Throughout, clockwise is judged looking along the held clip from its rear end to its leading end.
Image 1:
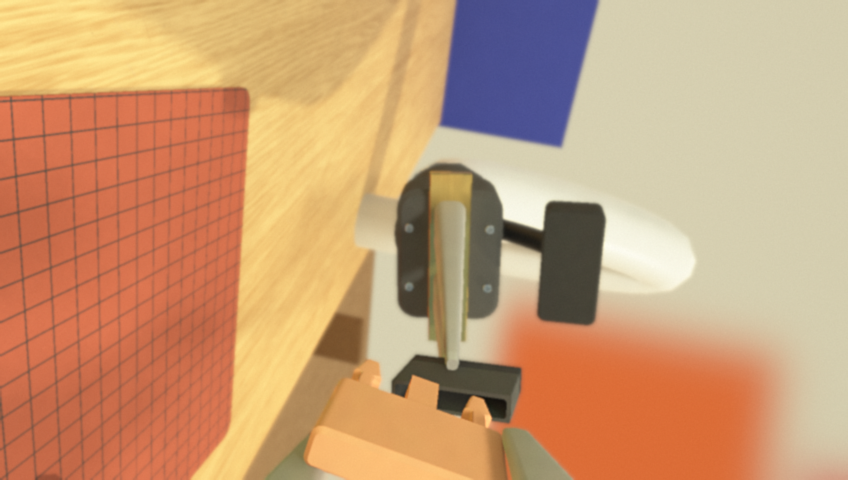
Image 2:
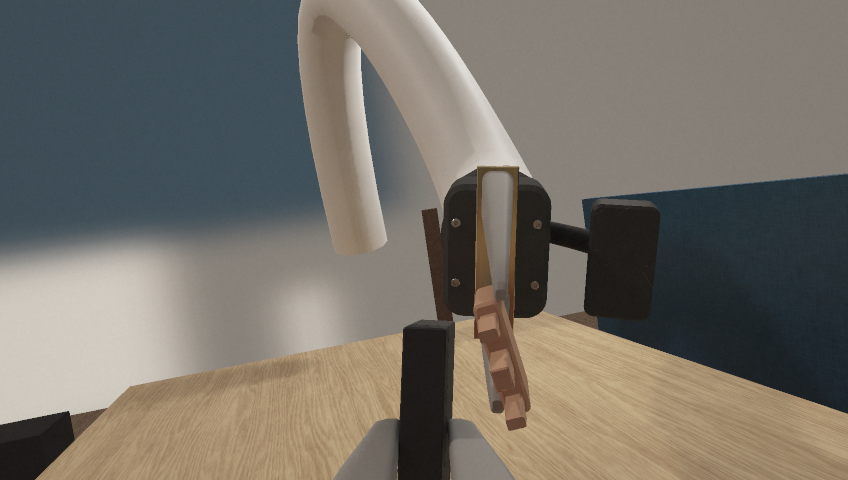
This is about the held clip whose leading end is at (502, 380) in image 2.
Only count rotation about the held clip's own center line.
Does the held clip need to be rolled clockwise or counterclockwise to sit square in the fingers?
counterclockwise
